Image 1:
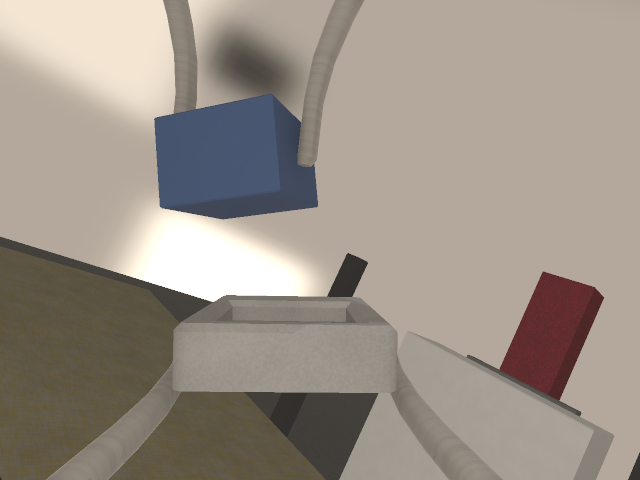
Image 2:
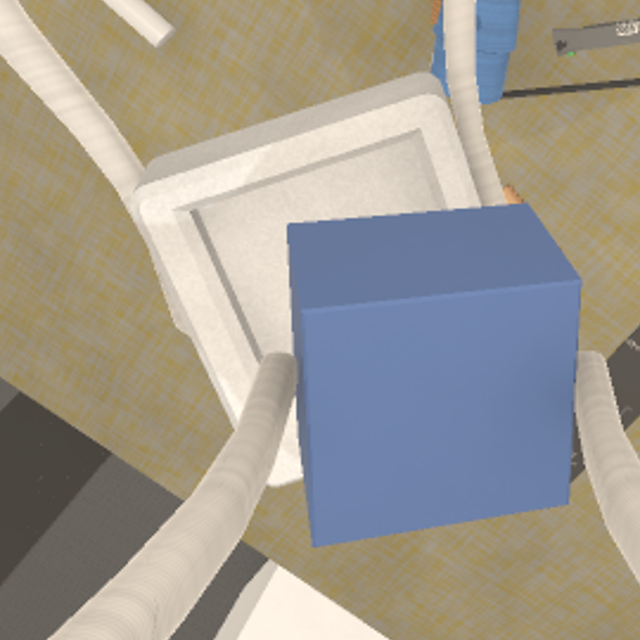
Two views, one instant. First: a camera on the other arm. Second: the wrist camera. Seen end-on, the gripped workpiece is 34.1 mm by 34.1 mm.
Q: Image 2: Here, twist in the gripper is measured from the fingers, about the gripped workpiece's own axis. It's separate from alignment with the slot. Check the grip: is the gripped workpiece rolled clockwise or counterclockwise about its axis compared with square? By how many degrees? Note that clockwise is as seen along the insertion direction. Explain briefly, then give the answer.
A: Across its leading end, its midline runs from [294, 331] to [520, 305]
Square in the fingers, that would run from [295, 332] to [520, 305]
So it's rolled about 0°
Final answer: 0 degrees
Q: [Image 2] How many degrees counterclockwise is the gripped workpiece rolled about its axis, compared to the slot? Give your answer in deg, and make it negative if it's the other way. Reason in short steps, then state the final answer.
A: Across its leading end, its midline runs from [294, 331] to [520, 305]
Matched to the slot, that would run from [302, 361] to [516, 276]
So it's rolled about 18° clockwise
Final answer: -18
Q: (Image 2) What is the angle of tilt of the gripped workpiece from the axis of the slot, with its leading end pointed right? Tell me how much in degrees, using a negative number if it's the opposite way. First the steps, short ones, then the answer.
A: Leading end at [411, 318]
20 mm back along its center line: [438, 395]
If it were straight, that would be at [420, 394]
The difference has a component of 18.7 px right
At about 7.83 px/mm, that's 18.7 / 7.83 = 2.4 mm
Its rear end leans asin(2.4 / 20) = 7° that way, so its leading end points left
Final answer: -7
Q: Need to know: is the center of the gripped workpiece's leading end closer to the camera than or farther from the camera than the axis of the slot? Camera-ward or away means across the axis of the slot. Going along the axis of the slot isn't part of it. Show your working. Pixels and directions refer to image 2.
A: Image 2: leading end at [411, 318], slot at [340, 277]
Image 1: leading end at [246, 207], slot at [287, 309]
Let g be the gap along the axis, d the offset away from image 2's camera, and s the offset to the right in image 2
s ≈ 10.8 mm
In image 2 it looks 5.9 mm out along the axis: 0.45 g + 0.89 d - 0.06 s = 5.9
In image 1 it looks 29.3 mm out along the axis: 0.99 g + 0.14 d + 0.05 s = 29.3
Solving: g = 30.2 mm, d = -7.9 mm
Final answer: Closer
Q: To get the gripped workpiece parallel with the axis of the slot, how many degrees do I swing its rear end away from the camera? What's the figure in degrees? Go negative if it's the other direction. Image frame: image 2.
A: -1
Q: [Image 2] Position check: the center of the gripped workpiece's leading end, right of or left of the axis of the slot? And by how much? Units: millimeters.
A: 10.8 mm right
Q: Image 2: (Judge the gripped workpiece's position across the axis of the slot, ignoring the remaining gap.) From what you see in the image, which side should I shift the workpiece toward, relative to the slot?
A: The left
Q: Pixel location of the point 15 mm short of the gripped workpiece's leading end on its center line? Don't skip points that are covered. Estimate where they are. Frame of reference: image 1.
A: [242, 157]
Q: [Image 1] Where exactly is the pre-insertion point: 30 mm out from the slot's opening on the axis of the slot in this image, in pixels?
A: [290, 210]
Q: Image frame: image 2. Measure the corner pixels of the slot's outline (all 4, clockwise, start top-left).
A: [187, 215], [412, 142], [480, 334], [273, 404]
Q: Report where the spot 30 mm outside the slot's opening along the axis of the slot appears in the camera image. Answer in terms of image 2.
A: [339, 369]
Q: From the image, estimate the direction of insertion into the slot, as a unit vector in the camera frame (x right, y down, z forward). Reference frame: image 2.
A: [-0.16, -0.33, 0.93]
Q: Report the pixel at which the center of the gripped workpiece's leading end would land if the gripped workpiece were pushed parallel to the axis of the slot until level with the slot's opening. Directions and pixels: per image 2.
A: [401, 233]
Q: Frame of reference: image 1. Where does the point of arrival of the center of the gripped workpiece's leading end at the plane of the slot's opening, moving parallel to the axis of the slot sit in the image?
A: [244, 311]
